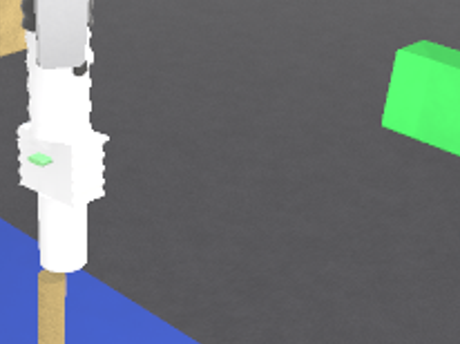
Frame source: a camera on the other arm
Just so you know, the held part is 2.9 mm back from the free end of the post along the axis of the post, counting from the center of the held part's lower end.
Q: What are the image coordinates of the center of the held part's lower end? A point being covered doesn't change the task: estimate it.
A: x=63, y=262

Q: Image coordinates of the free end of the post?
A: x=51, y=275

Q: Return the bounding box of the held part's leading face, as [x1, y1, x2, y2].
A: [40, 251, 86, 273]

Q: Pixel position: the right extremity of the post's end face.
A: x=65, y=275

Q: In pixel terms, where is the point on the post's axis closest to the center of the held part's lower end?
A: x=51, y=264

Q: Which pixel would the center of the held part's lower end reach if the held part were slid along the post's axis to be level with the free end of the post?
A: x=62, y=272

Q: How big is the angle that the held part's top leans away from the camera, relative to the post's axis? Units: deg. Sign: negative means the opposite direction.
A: 3

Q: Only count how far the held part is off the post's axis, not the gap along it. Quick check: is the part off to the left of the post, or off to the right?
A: It's off to the right.

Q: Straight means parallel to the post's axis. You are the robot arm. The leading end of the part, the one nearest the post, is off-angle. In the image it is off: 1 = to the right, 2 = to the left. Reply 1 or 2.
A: 1
